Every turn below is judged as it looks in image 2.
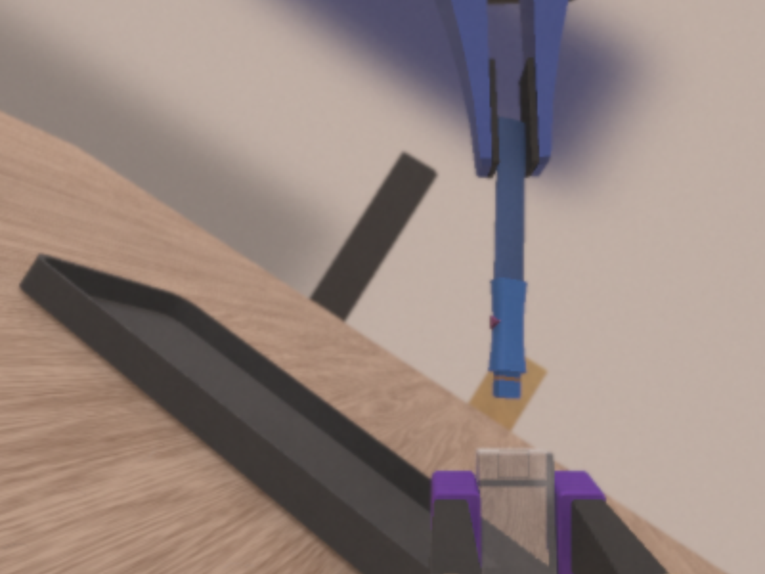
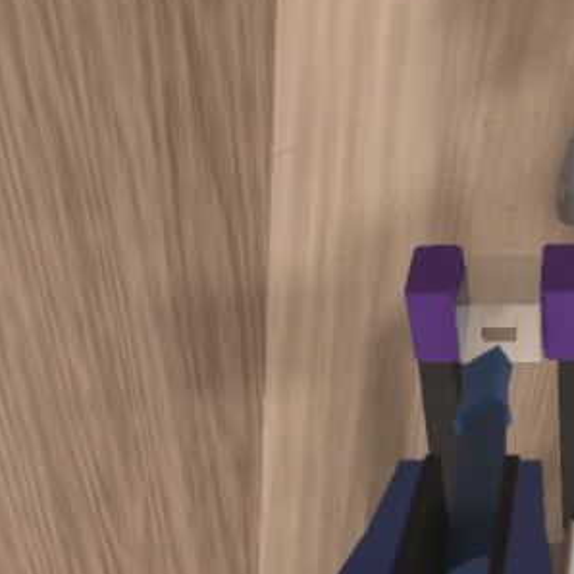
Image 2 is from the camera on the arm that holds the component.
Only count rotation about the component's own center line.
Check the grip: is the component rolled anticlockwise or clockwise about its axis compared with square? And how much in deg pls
29° anticlockwise
